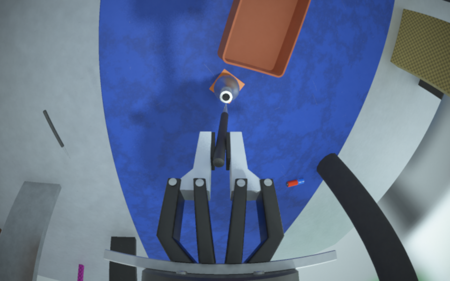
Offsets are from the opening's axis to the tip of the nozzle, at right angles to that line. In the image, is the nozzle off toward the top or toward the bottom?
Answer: Bottom

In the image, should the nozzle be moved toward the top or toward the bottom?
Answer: Top

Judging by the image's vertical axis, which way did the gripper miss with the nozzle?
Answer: Down

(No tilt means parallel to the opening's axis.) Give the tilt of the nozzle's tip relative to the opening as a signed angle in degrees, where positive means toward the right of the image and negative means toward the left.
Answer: +2°

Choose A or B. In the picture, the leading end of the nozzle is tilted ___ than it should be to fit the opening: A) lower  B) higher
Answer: B

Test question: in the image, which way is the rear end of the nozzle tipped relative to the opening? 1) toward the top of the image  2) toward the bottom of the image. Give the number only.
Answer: 2
